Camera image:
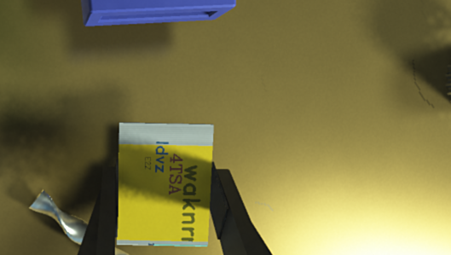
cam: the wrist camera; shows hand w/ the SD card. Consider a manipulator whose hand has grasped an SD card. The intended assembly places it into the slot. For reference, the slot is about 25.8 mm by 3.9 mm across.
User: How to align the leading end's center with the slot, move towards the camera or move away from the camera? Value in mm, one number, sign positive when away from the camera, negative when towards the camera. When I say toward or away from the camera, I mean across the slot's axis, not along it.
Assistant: -9
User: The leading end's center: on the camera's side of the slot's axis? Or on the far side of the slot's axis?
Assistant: far side
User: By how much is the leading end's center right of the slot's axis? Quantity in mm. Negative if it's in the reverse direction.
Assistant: 0
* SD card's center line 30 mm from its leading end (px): (162, 237)
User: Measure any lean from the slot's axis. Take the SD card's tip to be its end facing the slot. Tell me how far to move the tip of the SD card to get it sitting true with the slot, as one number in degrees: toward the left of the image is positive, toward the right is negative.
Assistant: 6°
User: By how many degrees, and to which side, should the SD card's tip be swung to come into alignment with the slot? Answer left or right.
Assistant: 6 degrees, left
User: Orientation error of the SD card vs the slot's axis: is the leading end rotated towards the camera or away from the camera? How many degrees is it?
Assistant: away, 3°
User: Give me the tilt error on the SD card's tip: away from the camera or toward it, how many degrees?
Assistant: Away from the camera, 3°
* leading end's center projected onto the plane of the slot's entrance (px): (159, 26)
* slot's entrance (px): (158, 16)
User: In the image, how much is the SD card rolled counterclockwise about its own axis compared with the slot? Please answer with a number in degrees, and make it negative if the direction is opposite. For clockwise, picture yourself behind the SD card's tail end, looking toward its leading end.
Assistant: 11
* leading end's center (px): (166, 123)
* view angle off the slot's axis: 76°
